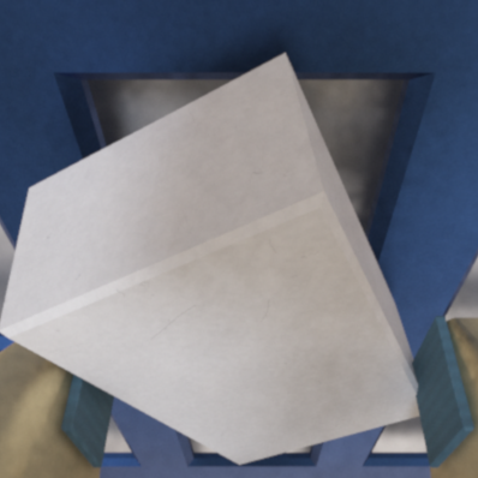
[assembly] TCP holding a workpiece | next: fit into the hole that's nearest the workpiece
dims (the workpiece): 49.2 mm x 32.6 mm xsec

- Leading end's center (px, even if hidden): [246, 253]
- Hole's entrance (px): [247, 253]
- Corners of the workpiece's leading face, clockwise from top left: [39, 185], [280, 58], [388, 299], [229, 354]
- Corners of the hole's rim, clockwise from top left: [77, 90], [412, 90], [343, 344], [156, 344]
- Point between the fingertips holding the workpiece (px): [265, 342]
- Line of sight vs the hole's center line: 48°
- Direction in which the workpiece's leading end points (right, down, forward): [-0.11, -0.81, 0.57]
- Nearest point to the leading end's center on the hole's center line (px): [247, 267]
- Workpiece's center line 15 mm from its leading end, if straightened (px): [245, 340]
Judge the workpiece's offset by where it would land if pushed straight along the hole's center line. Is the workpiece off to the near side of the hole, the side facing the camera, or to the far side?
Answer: near
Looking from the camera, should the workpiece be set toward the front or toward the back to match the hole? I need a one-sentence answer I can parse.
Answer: It should be set toward the back.
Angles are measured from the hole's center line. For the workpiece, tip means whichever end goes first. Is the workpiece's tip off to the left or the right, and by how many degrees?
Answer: The left, 6°
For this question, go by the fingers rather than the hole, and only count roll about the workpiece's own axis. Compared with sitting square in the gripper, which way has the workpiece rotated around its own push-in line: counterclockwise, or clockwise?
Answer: It has rotated counterclockwise, by 26 degrees.
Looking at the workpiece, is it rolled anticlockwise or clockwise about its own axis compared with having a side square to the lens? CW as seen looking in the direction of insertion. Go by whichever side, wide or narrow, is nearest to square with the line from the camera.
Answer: Anticlockwise
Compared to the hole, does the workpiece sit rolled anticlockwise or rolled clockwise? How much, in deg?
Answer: 26° anticlockwise
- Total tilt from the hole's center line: 6°
